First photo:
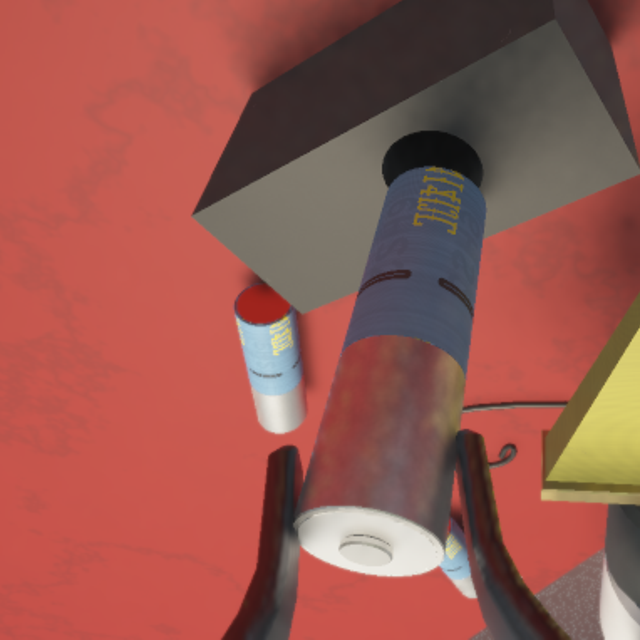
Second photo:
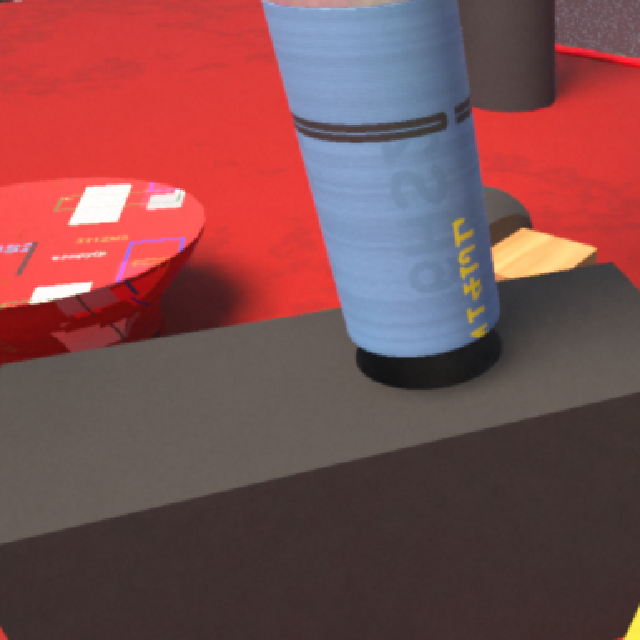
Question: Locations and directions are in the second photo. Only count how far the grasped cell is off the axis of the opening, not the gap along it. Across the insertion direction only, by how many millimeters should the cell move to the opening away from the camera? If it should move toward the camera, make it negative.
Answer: +3.4 mm
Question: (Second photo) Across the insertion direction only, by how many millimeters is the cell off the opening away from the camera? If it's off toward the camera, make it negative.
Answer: -3.4 mm
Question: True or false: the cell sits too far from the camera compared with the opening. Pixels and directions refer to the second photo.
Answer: False
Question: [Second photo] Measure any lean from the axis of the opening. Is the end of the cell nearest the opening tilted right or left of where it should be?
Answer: right
